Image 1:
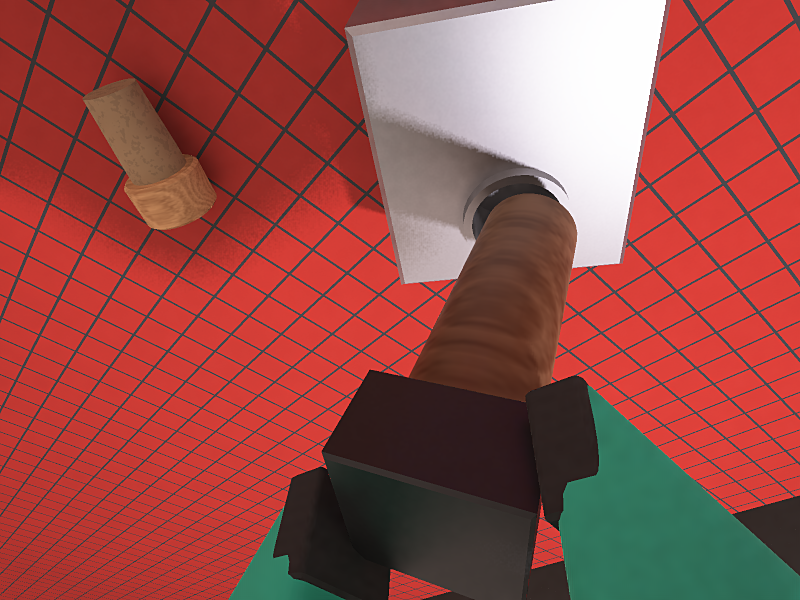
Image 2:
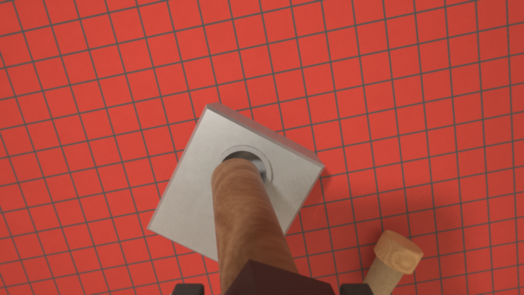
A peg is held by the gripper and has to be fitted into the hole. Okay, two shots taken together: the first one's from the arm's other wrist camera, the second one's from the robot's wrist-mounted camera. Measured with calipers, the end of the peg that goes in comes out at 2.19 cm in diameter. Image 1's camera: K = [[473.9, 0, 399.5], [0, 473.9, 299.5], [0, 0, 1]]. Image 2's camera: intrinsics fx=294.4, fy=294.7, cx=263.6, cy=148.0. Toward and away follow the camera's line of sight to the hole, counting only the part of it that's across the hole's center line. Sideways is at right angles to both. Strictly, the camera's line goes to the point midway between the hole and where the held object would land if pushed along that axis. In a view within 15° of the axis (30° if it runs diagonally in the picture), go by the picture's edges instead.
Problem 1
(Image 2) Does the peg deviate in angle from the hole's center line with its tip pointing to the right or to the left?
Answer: left
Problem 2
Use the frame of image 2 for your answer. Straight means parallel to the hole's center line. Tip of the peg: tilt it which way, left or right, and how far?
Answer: 16° to the right
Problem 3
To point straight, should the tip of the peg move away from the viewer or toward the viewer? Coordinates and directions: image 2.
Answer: away
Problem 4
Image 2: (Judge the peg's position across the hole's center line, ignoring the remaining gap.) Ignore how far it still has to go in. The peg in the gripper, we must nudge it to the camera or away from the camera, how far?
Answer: To the camera, 1 mm.
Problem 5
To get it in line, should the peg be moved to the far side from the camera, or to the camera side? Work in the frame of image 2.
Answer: To the camera side, 1 mm.
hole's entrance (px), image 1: (516, 223)
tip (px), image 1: (529, 235)
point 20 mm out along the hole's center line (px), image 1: (528, 272)
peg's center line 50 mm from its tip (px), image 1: (479, 382)
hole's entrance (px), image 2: (242, 174)
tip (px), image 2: (235, 180)
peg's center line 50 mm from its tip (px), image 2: (256, 266)
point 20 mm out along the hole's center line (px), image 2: (238, 188)
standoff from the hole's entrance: 8 mm
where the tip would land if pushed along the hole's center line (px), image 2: (237, 175)
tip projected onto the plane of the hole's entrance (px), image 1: (524, 217)
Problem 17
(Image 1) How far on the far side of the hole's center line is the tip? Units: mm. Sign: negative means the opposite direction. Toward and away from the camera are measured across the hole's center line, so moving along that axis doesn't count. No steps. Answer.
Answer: -1
